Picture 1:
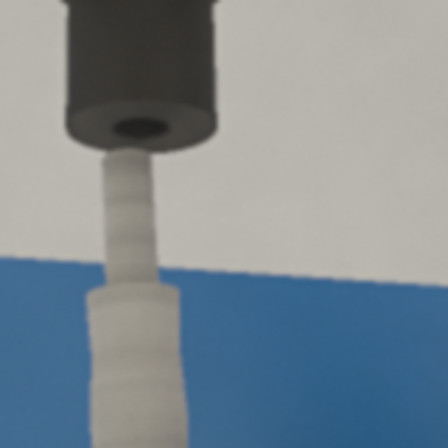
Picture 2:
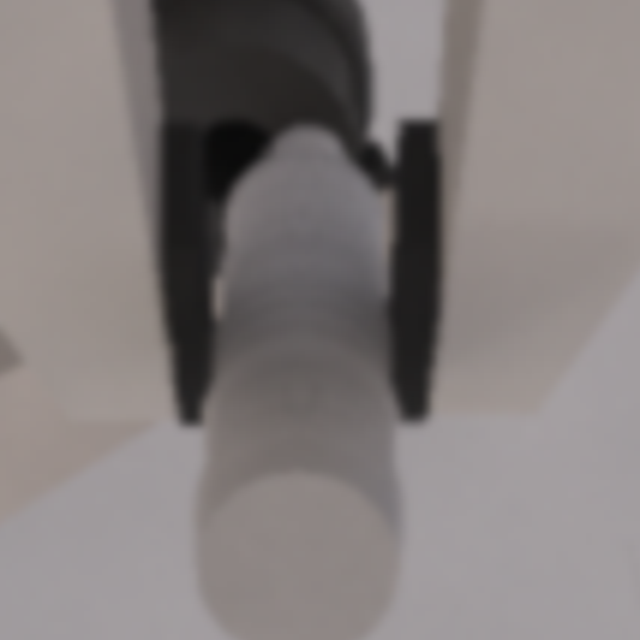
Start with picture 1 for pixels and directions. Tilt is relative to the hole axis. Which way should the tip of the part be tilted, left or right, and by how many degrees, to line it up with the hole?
Right, 2 degrees
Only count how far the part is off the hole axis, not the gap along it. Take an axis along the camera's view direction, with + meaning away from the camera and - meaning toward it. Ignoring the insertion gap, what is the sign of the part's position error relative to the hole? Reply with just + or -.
+
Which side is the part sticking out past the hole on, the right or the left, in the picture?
left
